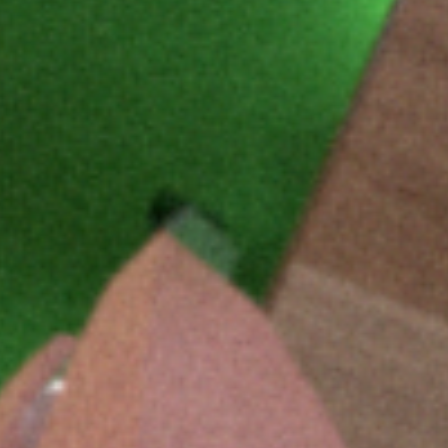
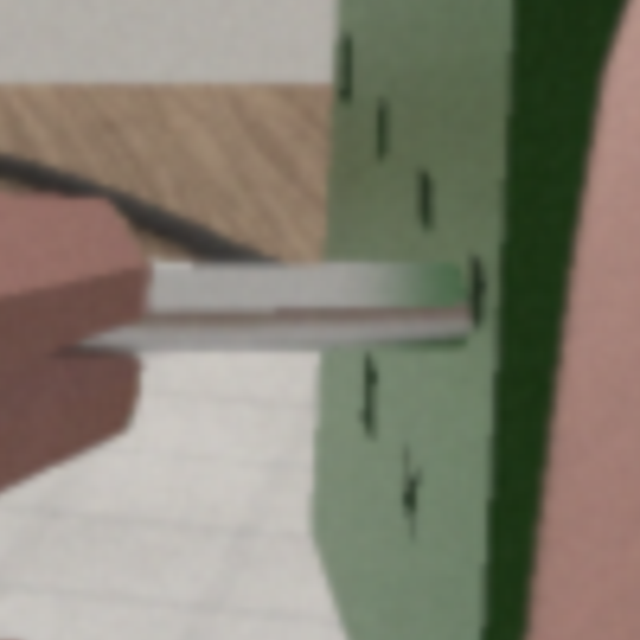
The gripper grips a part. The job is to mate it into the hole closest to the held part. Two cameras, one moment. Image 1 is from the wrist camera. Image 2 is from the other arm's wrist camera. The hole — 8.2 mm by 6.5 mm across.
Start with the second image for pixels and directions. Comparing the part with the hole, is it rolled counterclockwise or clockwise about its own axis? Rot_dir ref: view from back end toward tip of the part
Clockwise
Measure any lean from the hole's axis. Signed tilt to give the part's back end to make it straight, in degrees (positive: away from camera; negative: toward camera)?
+4°
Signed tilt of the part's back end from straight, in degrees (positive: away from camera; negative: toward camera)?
-4°
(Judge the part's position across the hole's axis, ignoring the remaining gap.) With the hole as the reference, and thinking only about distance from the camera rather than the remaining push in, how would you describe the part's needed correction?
Further from the camera
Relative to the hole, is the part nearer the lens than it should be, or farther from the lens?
Nearer
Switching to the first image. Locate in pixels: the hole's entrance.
[184, 221]
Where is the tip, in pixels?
[200, 244]
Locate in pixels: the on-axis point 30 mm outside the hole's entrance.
[102, 290]
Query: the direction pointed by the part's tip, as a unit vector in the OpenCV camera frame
[0.21, -0.03, 0.98]
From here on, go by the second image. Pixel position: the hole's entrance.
[477, 285]
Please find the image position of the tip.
[462, 303]
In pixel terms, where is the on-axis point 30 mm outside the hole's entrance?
[159, 281]
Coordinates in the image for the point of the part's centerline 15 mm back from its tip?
[304, 306]
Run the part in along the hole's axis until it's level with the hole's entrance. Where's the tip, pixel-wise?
[481, 303]
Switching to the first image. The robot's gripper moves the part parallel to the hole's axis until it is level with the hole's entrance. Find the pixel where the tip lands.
[204, 240]
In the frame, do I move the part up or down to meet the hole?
up
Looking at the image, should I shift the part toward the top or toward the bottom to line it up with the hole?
Shift it toward the top of the image.
